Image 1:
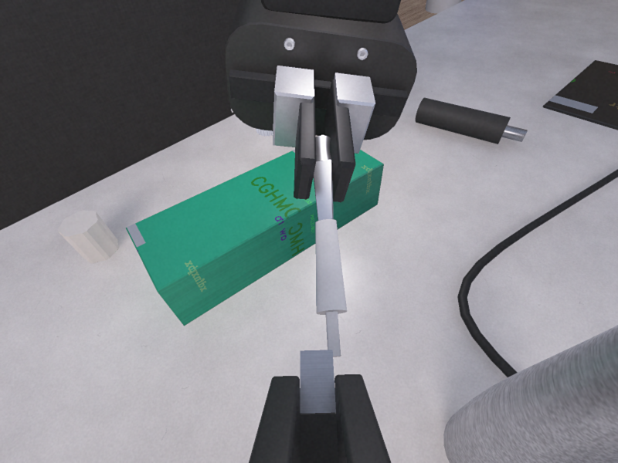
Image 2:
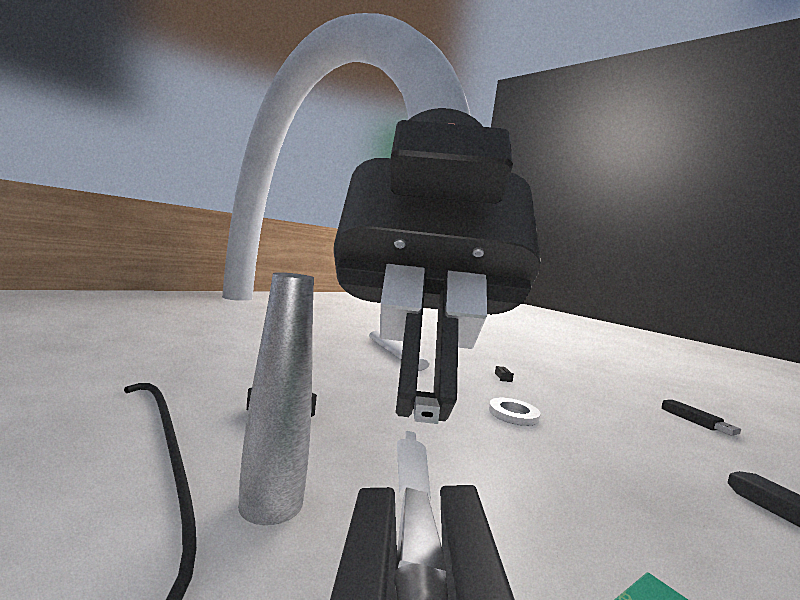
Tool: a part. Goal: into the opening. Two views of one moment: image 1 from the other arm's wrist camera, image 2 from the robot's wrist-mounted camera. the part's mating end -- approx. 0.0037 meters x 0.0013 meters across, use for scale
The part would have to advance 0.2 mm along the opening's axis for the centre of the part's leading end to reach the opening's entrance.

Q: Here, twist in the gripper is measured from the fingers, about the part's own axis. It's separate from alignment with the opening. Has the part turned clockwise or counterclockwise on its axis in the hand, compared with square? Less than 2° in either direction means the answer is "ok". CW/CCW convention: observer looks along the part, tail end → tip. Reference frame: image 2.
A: Clockwise
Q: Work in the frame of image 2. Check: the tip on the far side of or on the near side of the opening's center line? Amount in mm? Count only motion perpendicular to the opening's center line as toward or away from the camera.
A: Far side, 6 mm
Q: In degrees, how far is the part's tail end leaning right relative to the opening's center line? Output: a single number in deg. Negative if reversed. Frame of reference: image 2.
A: 0
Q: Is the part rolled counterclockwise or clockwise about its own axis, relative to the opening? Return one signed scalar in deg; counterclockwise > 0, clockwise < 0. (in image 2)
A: -7
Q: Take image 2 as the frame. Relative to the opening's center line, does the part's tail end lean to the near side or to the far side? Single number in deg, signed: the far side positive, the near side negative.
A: 1
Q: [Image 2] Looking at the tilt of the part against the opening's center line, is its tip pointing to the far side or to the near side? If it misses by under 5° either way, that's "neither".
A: neither
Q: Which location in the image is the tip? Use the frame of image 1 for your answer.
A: (334, 356)
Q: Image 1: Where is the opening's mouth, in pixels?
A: (316, 352)
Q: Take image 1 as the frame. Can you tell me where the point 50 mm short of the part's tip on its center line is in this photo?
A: (325, 213)
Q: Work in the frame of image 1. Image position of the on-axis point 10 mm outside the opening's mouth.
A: (315, 314)
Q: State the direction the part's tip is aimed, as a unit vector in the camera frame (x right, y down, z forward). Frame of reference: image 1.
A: [0.03, 0.83, -0.56]
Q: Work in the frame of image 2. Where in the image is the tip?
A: (410, 433)
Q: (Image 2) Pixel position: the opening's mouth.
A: (427, 414)
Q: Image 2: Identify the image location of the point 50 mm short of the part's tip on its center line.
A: (415, 505)
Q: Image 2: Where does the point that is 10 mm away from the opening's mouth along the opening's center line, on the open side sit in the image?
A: (429, 422)
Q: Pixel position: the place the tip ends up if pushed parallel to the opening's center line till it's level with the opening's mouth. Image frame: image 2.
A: (410, 433)
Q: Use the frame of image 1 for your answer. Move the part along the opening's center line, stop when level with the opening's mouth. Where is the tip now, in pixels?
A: (334, 357)
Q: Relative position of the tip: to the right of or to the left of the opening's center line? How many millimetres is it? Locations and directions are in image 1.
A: Right, 5 mm
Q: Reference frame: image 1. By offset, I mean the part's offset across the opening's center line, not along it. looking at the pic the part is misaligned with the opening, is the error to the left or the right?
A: to the right
